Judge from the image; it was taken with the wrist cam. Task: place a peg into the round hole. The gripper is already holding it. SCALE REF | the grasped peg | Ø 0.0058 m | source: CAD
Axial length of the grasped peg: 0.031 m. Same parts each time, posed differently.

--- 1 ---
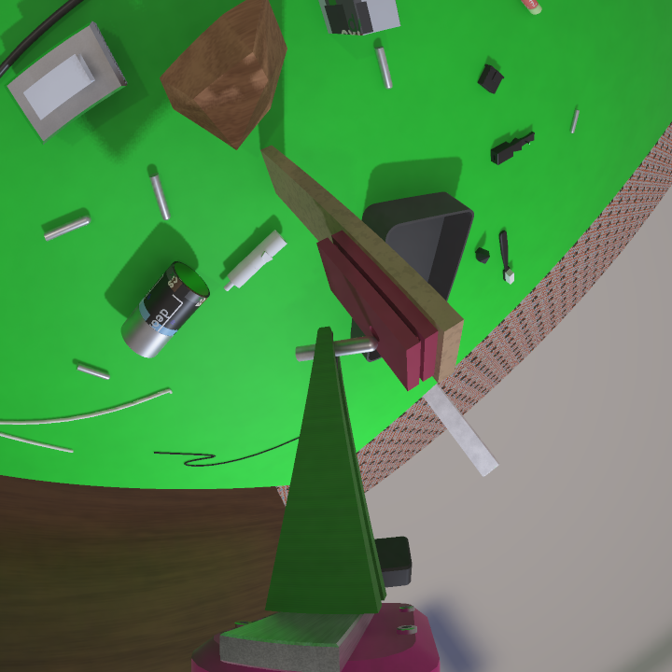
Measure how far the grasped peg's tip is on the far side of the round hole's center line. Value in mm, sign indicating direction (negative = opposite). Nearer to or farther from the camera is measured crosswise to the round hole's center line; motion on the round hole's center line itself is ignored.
0.0
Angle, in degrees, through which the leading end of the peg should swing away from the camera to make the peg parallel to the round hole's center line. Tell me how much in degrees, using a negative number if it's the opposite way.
24
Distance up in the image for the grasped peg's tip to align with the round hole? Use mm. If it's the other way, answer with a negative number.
3.3

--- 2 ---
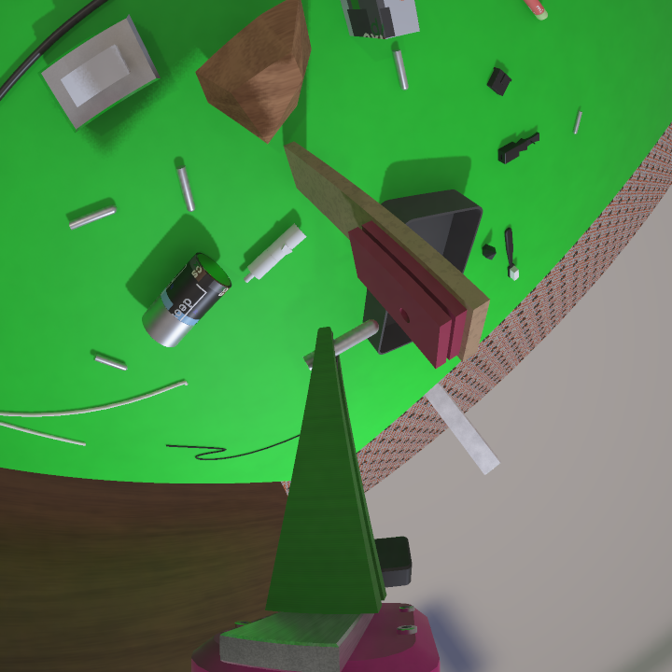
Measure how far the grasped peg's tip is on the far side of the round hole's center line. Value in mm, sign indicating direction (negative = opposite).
0.3
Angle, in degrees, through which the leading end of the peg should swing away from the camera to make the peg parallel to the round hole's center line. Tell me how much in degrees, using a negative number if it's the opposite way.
0
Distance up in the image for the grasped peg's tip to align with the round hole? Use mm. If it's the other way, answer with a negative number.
-2.5

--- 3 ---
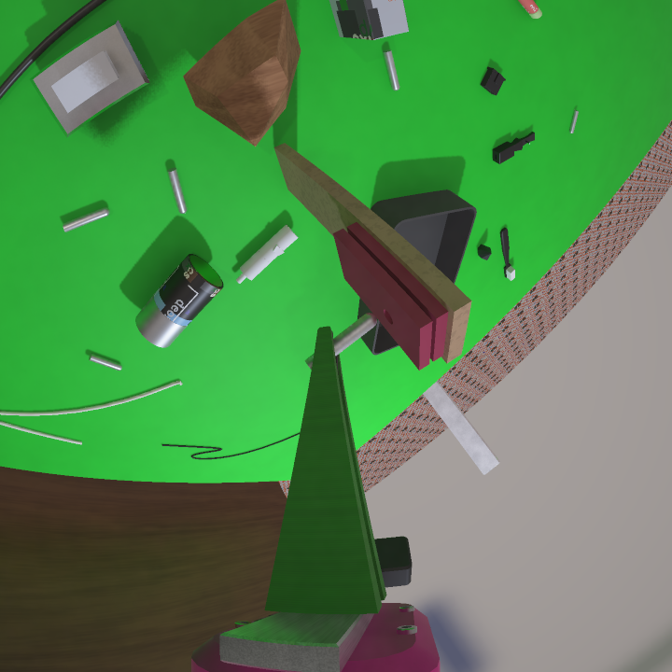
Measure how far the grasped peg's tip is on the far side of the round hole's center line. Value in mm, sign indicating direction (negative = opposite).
-3.7
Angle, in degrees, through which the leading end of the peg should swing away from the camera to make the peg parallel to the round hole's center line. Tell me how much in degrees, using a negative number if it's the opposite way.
6
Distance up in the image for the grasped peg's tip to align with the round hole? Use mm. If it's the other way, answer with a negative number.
-2.7

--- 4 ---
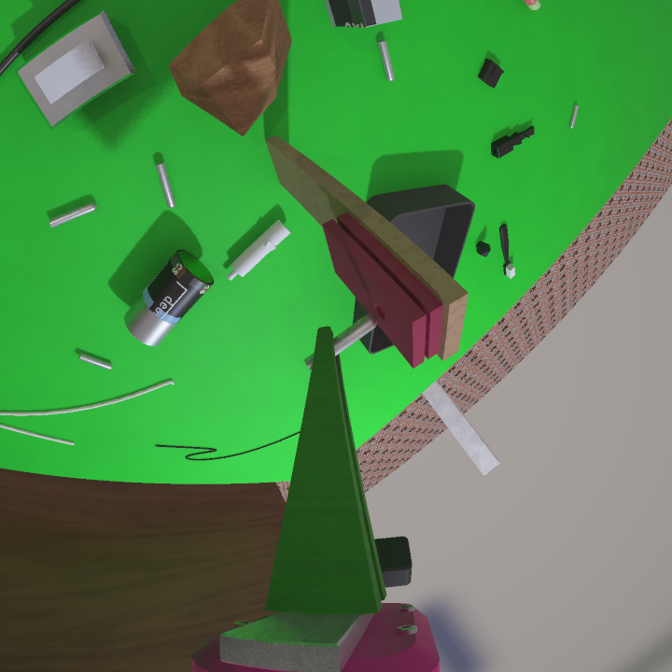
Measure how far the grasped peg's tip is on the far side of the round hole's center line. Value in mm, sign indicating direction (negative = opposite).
3.3
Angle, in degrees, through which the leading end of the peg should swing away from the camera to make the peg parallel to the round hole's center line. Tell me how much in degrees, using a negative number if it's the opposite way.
9
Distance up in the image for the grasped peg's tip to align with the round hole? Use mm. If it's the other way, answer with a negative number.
1.1

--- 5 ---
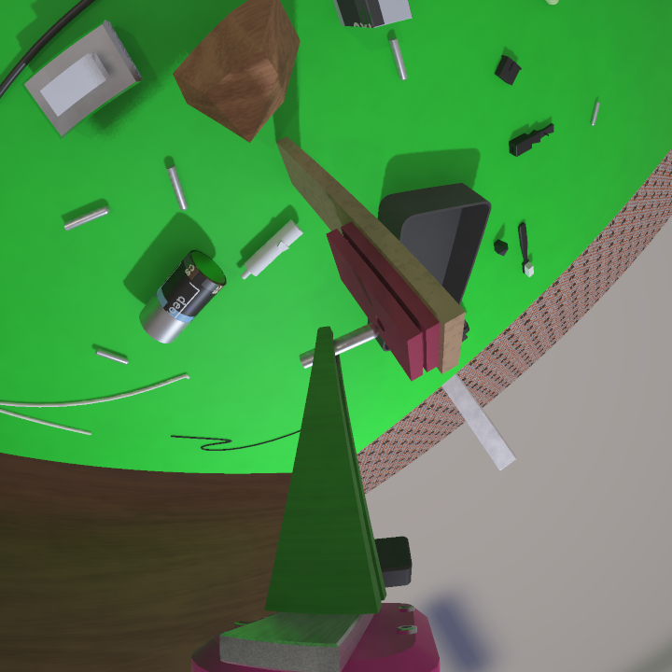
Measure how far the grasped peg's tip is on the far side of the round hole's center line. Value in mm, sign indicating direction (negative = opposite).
-0.8
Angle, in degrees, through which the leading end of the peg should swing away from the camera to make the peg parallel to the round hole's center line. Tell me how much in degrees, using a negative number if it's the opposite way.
14
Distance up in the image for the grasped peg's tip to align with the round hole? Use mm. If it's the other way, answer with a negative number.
1.0
